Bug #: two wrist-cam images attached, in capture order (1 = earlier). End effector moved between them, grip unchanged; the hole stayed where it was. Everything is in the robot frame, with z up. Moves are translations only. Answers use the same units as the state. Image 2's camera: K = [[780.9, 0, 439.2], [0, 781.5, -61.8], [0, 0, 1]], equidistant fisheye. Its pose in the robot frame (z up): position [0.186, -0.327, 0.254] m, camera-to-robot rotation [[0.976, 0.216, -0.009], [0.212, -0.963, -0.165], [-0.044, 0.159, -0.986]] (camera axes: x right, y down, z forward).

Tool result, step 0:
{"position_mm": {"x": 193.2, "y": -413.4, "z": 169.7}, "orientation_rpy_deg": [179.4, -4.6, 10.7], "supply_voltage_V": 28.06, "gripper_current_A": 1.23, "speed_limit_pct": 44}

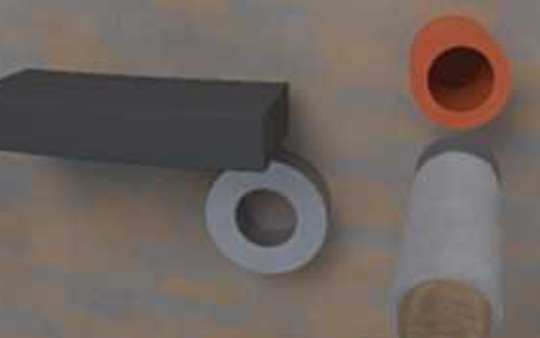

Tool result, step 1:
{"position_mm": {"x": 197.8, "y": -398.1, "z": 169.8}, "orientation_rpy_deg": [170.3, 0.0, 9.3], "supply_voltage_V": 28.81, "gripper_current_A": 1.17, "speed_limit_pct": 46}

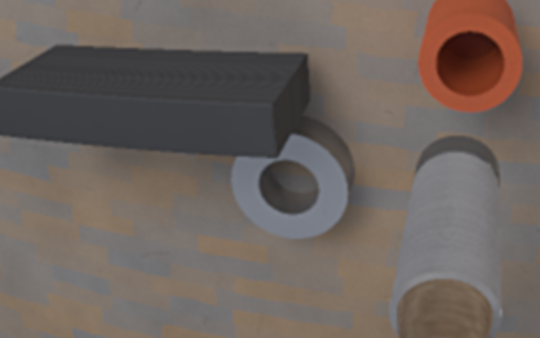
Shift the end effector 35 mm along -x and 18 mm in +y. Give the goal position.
{"x": 162.8, "y": -380.1, "z": 169.8}

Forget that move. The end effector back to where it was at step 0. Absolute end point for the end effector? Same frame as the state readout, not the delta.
{"x": 193.2, "y": -413.4, "z": 169.7}

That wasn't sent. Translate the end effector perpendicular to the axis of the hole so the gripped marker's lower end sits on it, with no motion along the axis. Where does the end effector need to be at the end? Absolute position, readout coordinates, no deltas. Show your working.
Now at {"x": 197.8, "y": -398.1, "z": 169.8}
Move by {"x": 1.6, "y": 1.7, "z": 0.0}
x: 197.8 + 1.6 = 199.4
y: -398.1 + 1.7 = -396.4
z: 169.8 + 0.0 = 169.8
Final answer: {"x": 199.4, "y": -396.4, "z": 169.8}

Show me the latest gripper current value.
1.17 A
